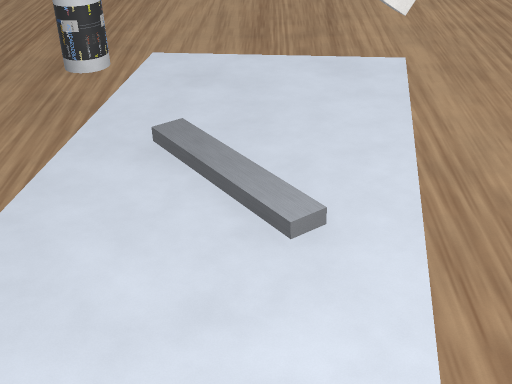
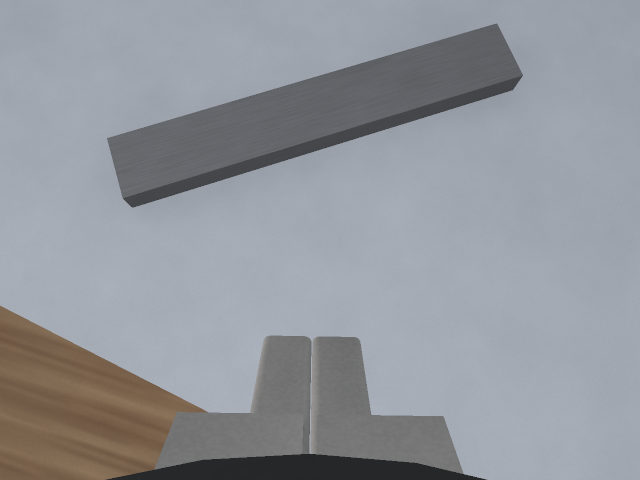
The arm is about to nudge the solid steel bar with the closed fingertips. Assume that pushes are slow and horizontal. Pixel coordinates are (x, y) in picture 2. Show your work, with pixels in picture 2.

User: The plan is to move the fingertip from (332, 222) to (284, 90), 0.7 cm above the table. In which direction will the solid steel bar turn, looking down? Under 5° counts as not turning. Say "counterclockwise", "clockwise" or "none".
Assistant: Center of mass: (319, 113)
Looking along the push, its line passes 1.3 cm left of the center of mass.
Pushing on the left turns it clockwise.
Answer: clockwise
